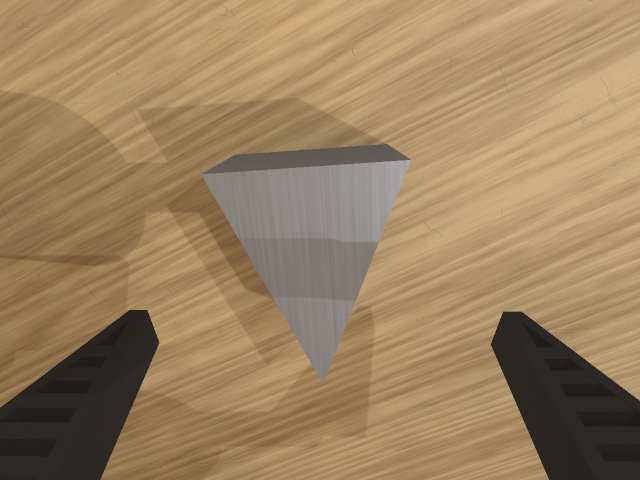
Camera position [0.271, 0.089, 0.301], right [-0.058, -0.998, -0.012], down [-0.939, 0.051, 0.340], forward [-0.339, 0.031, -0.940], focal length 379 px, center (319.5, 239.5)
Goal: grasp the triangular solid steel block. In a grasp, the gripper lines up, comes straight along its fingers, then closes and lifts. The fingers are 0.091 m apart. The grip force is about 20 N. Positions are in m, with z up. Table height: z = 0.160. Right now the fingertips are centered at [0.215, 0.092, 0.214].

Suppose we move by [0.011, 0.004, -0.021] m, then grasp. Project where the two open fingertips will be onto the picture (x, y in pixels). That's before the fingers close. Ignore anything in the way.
[162, 259] and [458, 259]

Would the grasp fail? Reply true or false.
false
